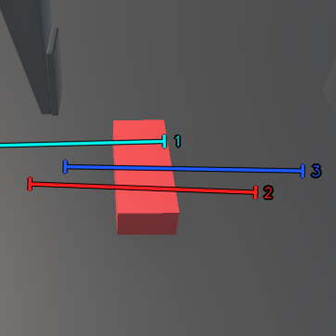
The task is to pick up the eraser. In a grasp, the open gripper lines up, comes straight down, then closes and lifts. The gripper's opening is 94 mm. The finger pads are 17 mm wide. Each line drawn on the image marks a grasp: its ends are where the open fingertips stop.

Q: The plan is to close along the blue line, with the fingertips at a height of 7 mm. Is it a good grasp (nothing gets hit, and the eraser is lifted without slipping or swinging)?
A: Yes
